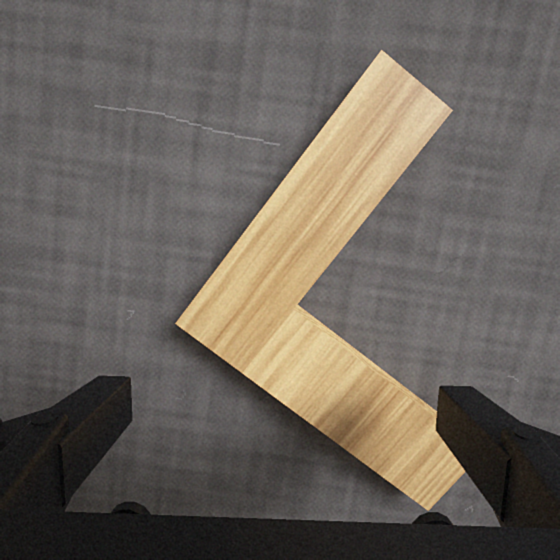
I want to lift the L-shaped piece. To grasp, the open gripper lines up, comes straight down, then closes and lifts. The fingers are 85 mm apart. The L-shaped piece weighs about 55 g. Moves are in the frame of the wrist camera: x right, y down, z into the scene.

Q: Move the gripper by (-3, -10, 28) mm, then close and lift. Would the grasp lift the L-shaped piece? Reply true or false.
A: false

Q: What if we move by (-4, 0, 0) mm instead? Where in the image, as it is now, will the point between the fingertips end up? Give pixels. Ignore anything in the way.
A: (270, 404)

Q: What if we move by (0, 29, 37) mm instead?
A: (282, 447)

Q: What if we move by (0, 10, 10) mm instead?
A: (283, 427)

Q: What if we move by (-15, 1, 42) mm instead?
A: (243, 371)

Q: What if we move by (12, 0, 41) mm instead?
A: (314, 369)

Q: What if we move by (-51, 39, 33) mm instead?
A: (143, 480)
